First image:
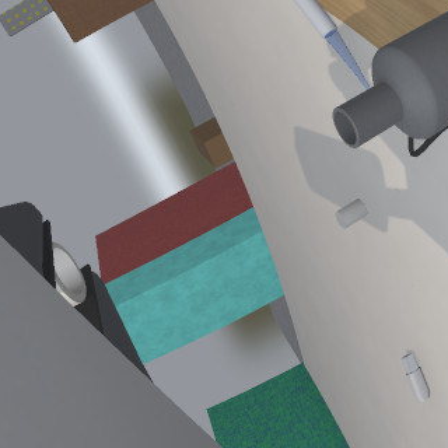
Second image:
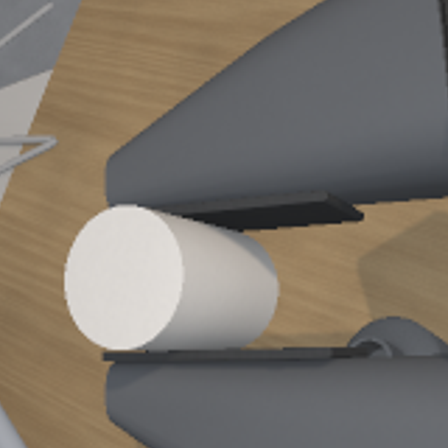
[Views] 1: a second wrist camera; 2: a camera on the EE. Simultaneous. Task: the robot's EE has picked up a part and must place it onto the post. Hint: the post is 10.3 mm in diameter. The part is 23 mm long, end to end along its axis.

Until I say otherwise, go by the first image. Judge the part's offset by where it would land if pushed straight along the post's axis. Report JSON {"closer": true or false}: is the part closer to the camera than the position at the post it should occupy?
{"closer": true}
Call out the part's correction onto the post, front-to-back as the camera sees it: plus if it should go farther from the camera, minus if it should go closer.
+0.9 mm
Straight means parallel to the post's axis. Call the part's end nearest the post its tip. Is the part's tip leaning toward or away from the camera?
It's leaning toward the camera.
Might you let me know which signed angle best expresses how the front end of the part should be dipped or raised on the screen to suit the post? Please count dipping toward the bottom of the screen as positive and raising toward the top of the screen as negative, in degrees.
+2°
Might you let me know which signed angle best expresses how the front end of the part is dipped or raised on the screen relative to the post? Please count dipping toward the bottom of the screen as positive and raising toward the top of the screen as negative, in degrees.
-2°
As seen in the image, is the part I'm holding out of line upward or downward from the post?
upward
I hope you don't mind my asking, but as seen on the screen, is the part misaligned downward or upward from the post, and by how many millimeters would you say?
Upward, 1.3 mm
